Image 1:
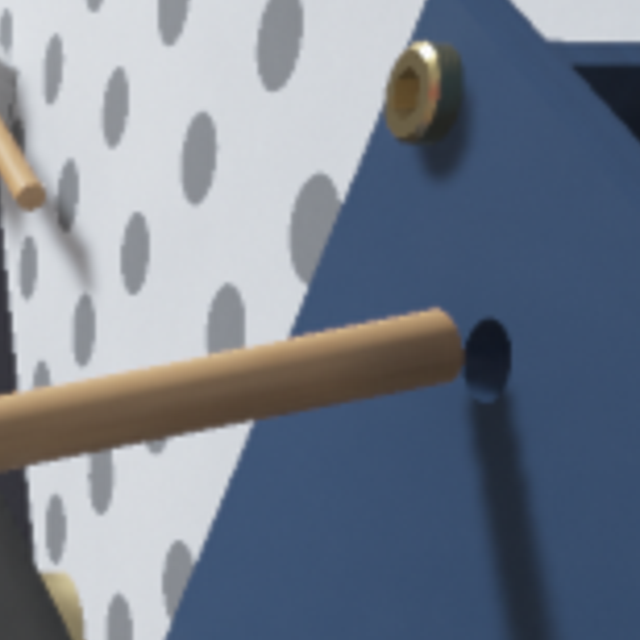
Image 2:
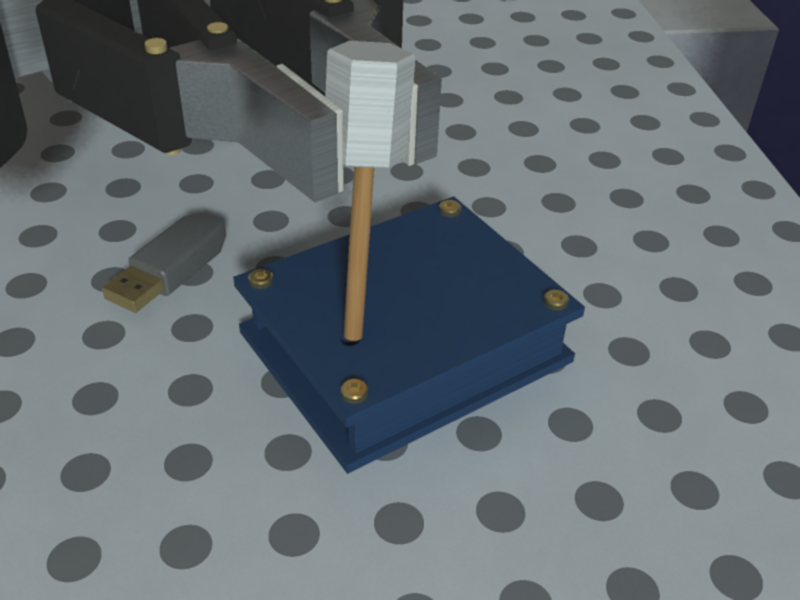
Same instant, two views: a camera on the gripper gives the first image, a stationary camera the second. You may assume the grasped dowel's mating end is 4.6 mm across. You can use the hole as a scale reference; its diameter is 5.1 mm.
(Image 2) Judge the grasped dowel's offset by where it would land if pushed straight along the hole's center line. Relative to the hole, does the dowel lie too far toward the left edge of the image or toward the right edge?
It lies too far toward the right edge.
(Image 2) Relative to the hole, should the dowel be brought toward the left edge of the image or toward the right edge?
It should be brought toward the left edge.
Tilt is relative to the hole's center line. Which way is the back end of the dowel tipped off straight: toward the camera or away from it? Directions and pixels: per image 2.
The back end is tipped away from the camera.
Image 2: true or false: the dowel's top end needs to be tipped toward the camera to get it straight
true
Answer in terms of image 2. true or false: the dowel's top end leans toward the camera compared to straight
false
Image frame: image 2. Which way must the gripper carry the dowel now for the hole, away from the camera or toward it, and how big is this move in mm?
Away from the camera, 1 mm.
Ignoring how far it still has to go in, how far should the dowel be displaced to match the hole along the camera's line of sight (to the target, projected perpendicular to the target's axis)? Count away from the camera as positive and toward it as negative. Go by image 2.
+1 mm
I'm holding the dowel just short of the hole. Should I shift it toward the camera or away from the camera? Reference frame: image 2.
I should shift it away from the camera.
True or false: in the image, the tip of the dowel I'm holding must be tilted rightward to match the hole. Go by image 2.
True
